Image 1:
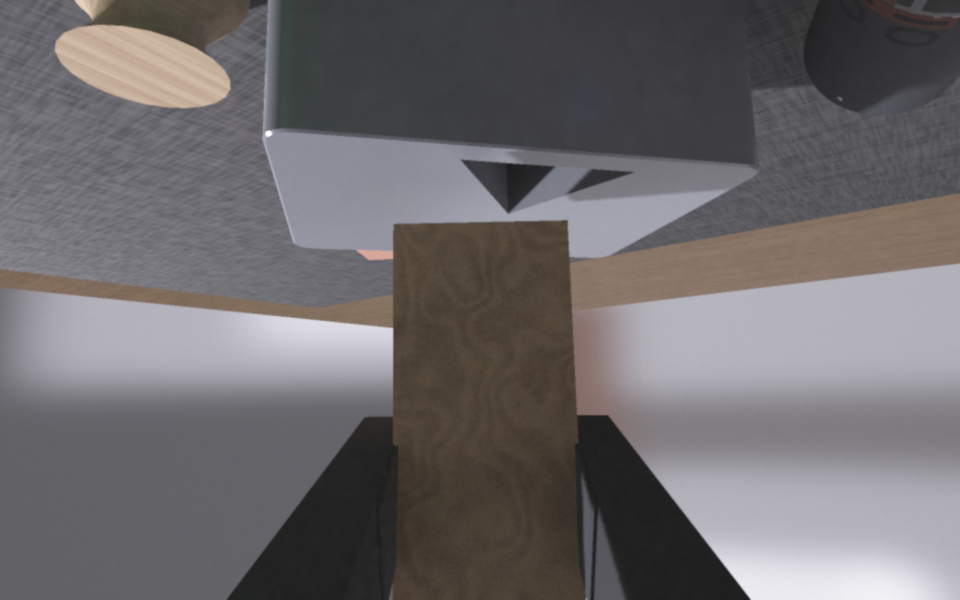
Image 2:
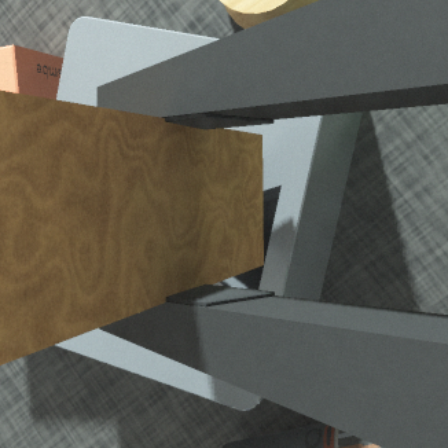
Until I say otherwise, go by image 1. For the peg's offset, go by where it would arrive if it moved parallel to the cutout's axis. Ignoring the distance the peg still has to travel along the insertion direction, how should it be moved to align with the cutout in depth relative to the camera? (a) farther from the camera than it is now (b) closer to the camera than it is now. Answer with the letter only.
a
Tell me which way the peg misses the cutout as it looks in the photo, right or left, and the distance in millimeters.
Left, 10.7 millimeters
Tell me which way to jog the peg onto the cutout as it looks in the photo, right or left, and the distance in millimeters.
Right, 10.7 millimeters
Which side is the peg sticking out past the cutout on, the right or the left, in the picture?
left
